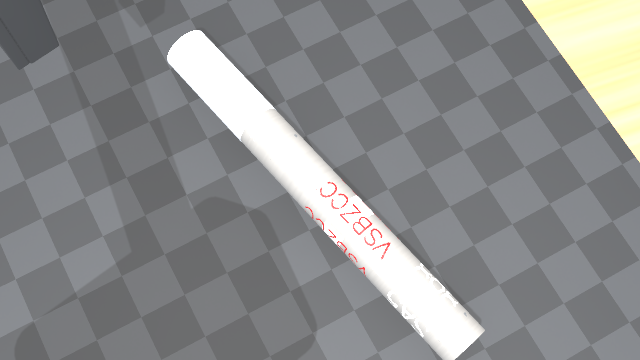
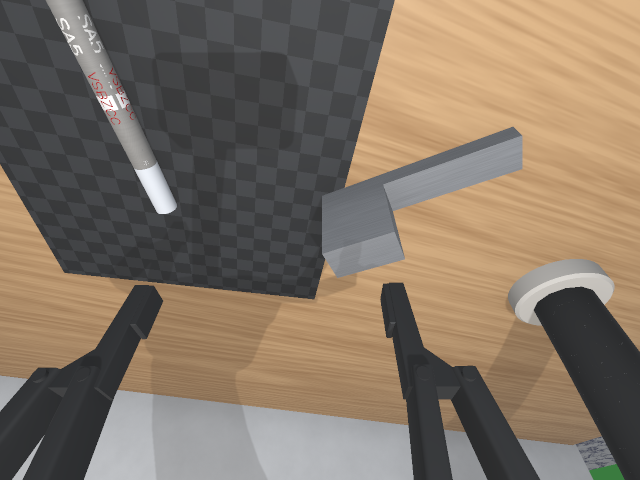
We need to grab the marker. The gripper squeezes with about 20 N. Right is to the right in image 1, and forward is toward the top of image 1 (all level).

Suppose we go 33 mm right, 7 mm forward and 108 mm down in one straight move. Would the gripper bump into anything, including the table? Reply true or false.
false
